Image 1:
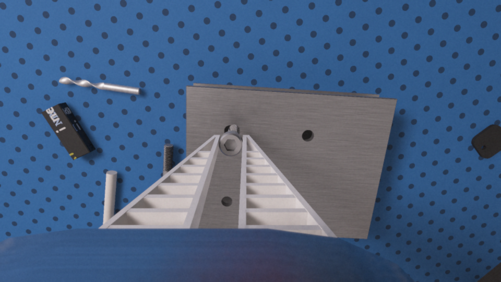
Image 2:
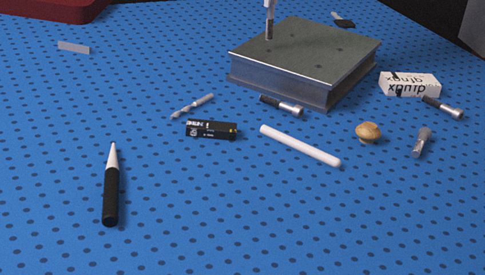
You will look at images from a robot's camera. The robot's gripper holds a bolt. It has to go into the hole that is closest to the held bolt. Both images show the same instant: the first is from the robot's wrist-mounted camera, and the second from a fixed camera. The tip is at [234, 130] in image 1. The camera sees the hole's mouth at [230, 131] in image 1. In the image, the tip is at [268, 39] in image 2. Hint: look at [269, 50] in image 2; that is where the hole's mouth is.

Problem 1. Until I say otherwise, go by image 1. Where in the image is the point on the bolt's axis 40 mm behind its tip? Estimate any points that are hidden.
[231, 142]
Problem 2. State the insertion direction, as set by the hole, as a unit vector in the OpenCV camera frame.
[0.00, -0.28, 0.96]
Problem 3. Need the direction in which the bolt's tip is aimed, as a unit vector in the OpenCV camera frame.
[0.00, -0.22, 0.98]
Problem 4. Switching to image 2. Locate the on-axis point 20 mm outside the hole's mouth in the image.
[271, 32]
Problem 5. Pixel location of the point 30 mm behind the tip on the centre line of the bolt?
[270, 11]
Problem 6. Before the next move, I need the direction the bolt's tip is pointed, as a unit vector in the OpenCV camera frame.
[-0.05, 0.88, 0.48]
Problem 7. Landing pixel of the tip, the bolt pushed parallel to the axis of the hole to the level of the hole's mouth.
[267, 48]
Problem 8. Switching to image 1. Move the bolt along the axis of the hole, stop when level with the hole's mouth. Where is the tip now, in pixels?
[235, 126]
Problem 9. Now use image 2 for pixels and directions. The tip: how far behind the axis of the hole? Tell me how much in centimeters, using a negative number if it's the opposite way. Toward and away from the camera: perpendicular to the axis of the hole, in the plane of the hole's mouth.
+0.46
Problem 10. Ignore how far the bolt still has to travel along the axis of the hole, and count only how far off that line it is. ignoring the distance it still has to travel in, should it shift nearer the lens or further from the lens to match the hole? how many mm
nearer the lens, 4.6 mm
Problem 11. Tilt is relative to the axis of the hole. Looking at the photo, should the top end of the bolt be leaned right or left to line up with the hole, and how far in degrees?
Right, 3°
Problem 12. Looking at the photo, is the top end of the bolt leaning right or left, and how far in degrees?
Left, 3°
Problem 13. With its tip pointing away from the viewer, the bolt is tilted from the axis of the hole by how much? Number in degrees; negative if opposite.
-1
